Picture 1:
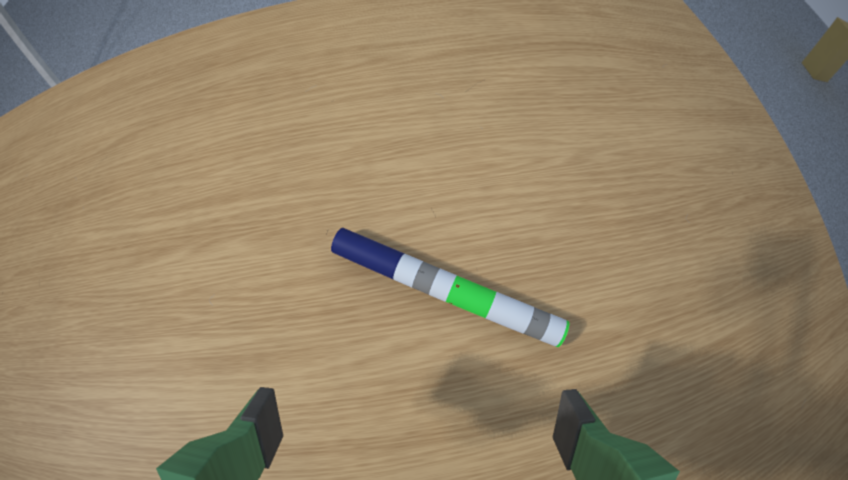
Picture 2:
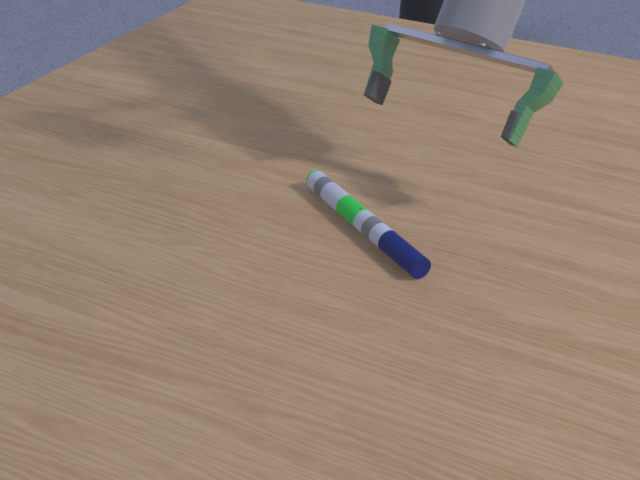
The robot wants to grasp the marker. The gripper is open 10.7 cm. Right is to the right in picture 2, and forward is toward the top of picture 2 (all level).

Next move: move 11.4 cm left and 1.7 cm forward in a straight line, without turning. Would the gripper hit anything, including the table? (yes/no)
no
